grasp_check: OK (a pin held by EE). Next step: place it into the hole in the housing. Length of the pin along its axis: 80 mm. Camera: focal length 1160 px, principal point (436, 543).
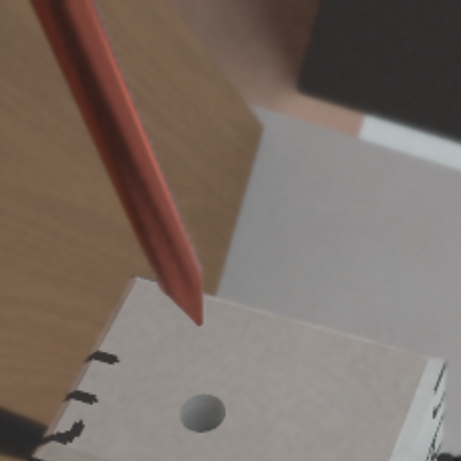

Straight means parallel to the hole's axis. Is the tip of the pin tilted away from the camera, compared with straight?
No
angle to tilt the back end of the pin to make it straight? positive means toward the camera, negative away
+6°
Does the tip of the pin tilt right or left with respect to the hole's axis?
right
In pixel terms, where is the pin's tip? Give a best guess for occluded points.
(199, 323)
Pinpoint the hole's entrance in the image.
(202, 413)
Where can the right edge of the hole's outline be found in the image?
(224, 407)
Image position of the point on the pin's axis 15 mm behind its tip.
(125, 148)
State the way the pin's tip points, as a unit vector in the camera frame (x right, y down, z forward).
[0.11, 0.51, 0.86]
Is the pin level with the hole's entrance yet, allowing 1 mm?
no
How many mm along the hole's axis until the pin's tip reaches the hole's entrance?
11 mm
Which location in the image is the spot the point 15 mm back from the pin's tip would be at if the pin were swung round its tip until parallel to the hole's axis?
(157, 160)
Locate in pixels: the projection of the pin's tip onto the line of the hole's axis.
(178, 328)
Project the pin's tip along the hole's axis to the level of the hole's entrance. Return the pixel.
(221, 409)
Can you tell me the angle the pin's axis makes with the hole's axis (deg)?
9
